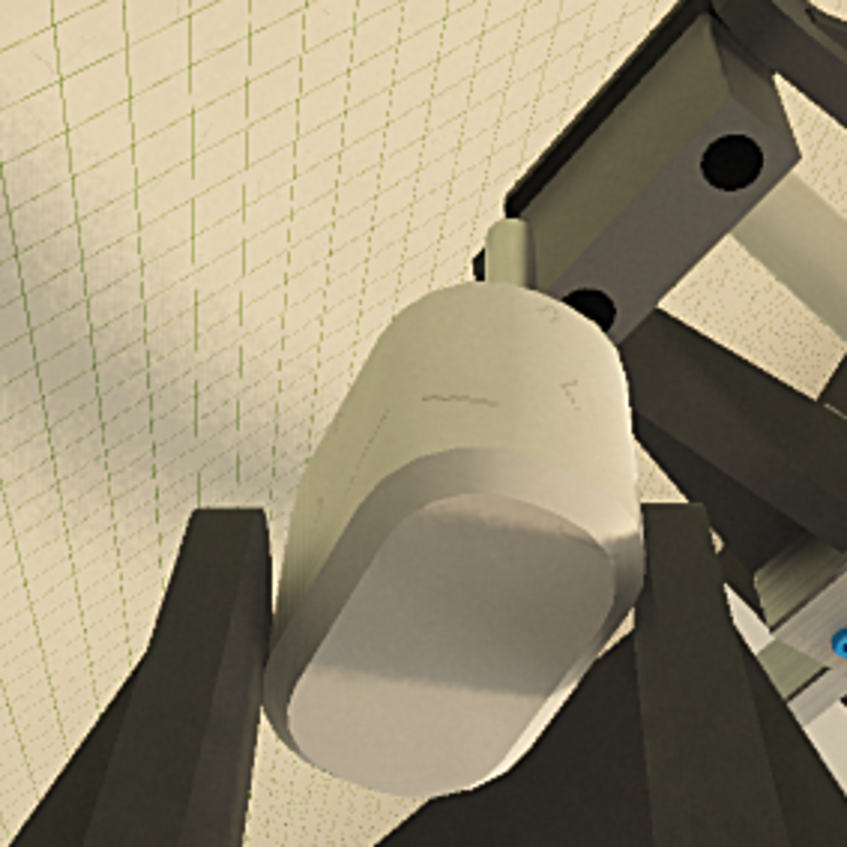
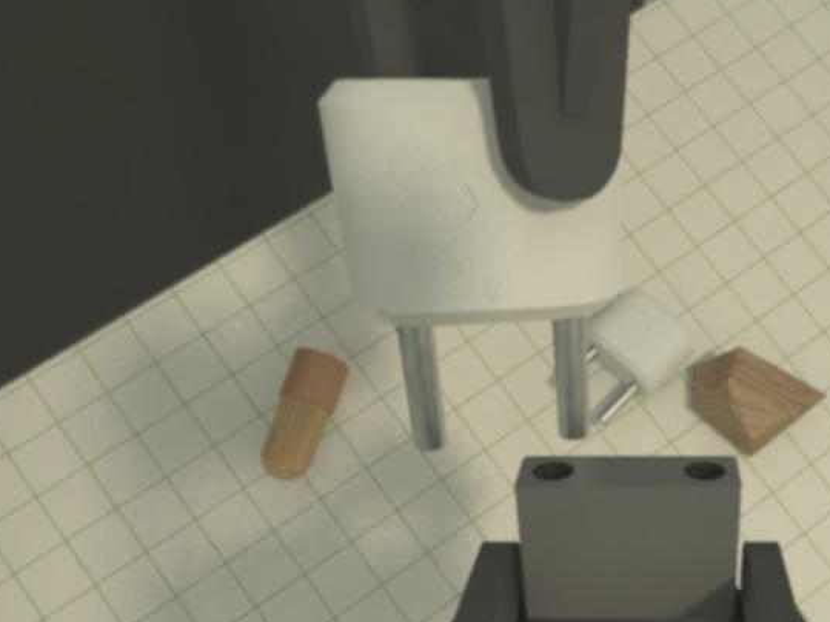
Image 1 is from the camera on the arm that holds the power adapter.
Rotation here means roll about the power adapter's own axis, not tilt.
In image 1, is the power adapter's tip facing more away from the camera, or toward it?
Away
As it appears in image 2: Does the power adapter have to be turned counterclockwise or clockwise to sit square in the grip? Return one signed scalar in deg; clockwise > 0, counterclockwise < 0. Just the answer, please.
-28
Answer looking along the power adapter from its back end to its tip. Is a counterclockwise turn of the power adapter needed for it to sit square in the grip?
Yes
